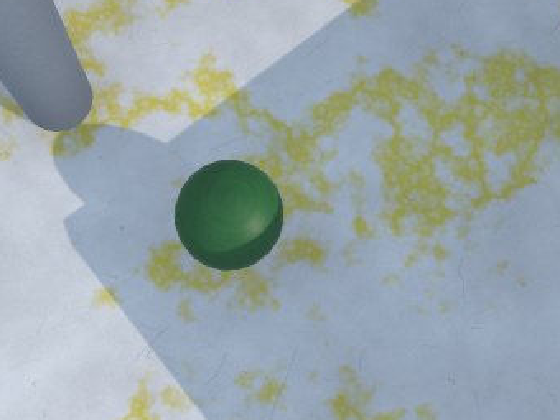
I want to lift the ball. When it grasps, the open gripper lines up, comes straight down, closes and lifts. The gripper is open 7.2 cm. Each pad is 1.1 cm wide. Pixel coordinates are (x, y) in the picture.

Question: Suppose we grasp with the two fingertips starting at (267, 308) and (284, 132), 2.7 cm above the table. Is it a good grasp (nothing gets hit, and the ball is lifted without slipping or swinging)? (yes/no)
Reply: no
